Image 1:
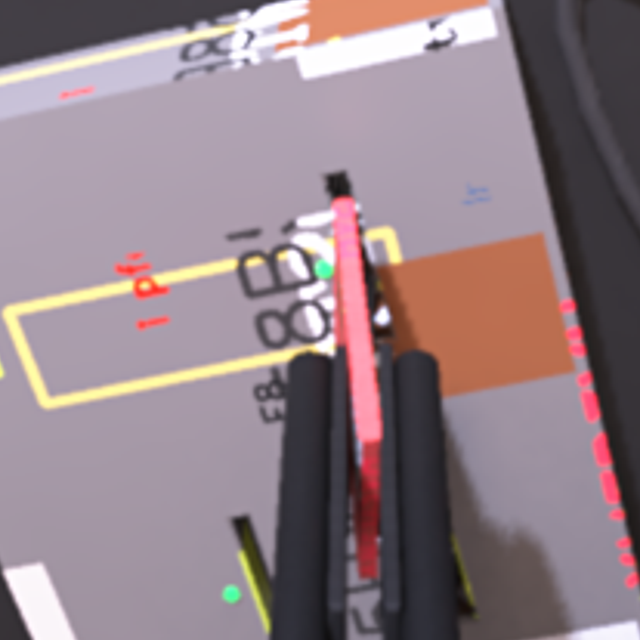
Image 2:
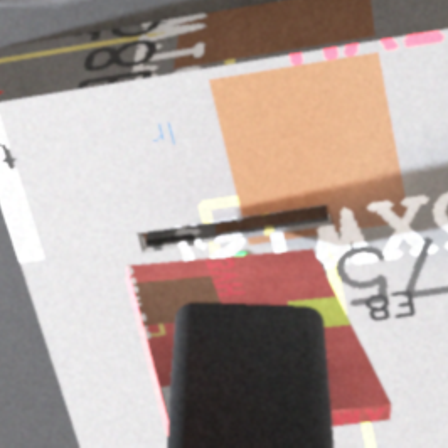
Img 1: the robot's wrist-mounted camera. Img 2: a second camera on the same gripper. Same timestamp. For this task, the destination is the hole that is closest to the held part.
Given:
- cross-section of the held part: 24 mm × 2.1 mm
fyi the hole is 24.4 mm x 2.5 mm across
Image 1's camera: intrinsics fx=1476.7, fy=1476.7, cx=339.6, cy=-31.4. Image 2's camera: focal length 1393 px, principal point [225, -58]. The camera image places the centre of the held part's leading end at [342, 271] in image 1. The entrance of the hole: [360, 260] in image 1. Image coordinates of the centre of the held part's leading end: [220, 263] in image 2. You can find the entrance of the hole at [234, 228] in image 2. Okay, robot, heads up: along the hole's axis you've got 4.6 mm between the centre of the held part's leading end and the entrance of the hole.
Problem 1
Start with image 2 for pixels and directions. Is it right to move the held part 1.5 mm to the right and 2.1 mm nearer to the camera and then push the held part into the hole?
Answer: Not yet. Tilt the held part's tail end 14° to the left and 6° further from the camera, pivoting on its leading end. Twist it 14° anticlockwise, as seen from its tail end. Then make that move, and push it straight in.
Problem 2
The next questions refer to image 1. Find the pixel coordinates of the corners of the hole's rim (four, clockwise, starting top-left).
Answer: [324, 177], [345, 173], [393, 339], [374, 343]
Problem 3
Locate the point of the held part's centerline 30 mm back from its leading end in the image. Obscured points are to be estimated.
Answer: [367, 495]
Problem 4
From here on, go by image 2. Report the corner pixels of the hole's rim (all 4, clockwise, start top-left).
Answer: [140, 234], [326, 207], [329, 222], [144, 250]
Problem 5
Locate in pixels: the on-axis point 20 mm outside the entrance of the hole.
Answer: [229, 332]
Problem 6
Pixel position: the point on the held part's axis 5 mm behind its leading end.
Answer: [229, 284]
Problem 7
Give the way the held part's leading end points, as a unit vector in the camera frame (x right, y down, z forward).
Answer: [-0.21, -0.32, 0.92]
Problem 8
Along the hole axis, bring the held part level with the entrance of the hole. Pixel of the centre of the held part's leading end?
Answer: [222, 241]
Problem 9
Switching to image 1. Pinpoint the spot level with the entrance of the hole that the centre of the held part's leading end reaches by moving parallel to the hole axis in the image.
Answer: [343, 249]
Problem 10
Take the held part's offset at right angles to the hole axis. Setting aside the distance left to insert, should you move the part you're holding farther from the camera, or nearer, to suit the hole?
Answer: Farther
